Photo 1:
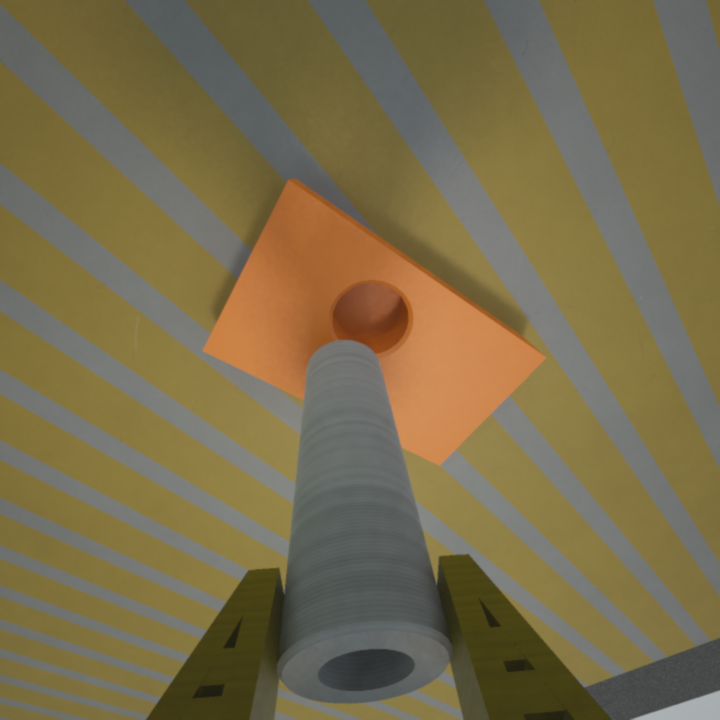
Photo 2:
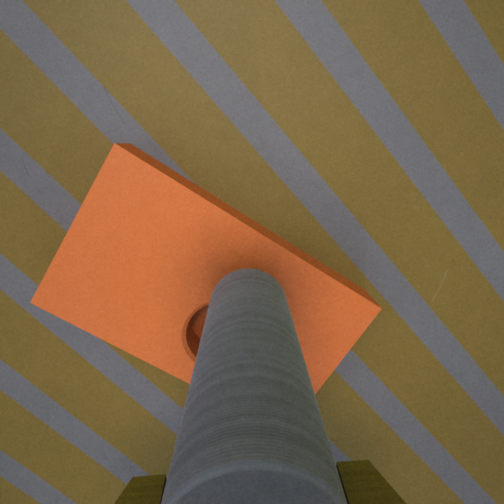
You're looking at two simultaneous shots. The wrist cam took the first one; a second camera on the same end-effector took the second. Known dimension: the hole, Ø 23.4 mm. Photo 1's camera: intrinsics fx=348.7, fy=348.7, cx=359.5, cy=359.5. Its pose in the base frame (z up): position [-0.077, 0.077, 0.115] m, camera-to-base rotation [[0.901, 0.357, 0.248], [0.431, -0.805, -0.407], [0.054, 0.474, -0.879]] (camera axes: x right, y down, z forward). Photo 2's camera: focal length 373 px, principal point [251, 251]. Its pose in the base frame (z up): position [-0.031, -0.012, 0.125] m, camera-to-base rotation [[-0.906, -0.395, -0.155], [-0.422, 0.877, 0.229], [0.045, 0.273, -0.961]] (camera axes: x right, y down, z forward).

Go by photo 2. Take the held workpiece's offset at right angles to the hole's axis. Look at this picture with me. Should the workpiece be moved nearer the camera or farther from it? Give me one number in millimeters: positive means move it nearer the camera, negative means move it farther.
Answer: -14.1 mm

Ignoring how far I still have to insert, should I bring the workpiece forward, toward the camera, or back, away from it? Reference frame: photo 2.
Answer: I should bring it back.

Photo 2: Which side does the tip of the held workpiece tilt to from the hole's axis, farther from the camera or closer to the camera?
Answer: Farther

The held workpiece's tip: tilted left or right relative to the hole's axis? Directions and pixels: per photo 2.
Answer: Right

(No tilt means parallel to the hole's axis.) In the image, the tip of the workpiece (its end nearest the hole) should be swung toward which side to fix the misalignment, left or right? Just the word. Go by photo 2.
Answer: left

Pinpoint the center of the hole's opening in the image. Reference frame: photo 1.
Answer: [370, 322]

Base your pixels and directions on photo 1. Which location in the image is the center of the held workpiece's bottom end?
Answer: [344, 373]

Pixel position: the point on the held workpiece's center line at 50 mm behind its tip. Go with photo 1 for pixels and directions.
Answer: [355, 520]

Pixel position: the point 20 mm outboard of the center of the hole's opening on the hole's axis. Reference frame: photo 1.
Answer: [377, 352]

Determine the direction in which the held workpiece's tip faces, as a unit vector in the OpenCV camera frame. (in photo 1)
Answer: [-0.08, -0.50, 0.86]

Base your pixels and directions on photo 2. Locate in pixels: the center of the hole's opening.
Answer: [221, 337]

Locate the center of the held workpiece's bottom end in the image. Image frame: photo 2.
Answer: [248, 304]

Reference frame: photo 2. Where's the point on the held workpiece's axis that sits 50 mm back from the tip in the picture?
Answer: [251, 419]

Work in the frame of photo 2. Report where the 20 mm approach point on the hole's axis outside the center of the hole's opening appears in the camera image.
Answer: [219, 373]

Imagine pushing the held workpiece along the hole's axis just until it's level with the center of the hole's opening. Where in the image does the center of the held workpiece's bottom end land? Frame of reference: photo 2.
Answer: [247, 296]

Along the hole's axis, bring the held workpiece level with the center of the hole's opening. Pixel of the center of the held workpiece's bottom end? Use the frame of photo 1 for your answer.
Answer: [343, 363]
